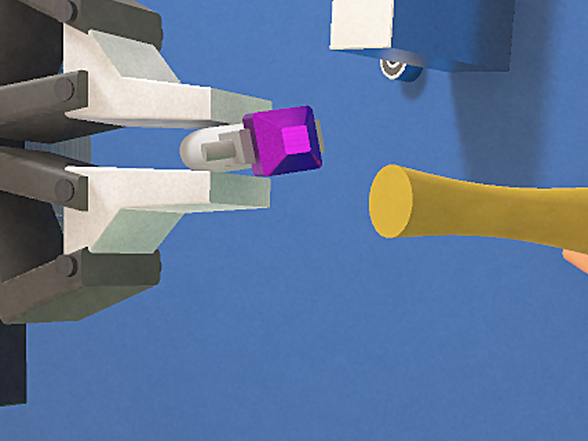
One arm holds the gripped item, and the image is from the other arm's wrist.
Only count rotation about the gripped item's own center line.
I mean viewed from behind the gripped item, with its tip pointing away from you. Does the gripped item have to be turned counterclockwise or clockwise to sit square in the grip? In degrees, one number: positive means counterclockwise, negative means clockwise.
13
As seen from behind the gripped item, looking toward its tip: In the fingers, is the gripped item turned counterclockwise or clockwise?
clockwise
